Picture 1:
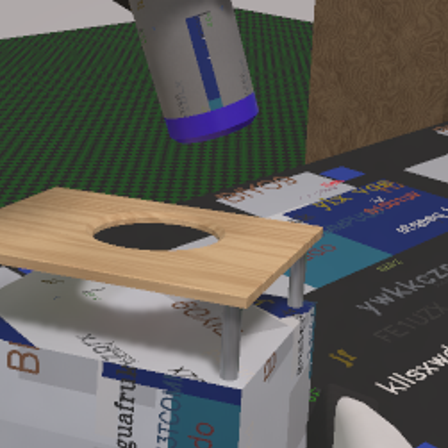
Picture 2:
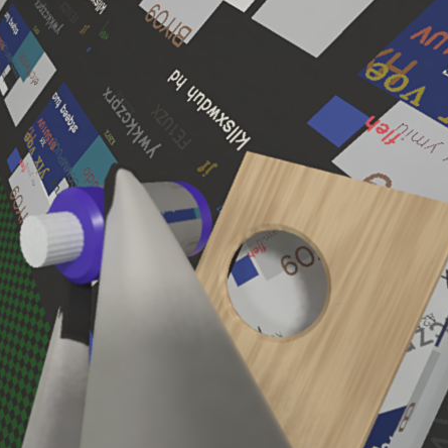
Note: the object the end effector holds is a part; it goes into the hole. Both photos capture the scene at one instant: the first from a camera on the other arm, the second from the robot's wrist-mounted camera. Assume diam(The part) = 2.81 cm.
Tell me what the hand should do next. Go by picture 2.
Tilt the part's tail end 18 deg up in the image and 6 deg away from the camera, pivoting on its leading end. Shift the part 11.8 mm down in the image and 24.1 mm towards the camera. Then slide it straight in.
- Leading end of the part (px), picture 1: [215, 129]
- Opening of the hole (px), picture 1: [156, 229]
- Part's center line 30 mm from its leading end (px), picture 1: [187, 26]
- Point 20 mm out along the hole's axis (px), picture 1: [156, 161]
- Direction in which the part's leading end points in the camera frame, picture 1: [0.26, 0.83, 0.49]
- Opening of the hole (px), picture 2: [268, 280]
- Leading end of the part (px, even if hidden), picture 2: [182, 218]
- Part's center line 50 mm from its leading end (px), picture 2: [79, 234]
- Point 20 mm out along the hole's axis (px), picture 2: [238, 271]
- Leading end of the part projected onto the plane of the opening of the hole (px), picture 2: [221, 232]
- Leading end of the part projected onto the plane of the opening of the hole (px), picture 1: [212, 214]
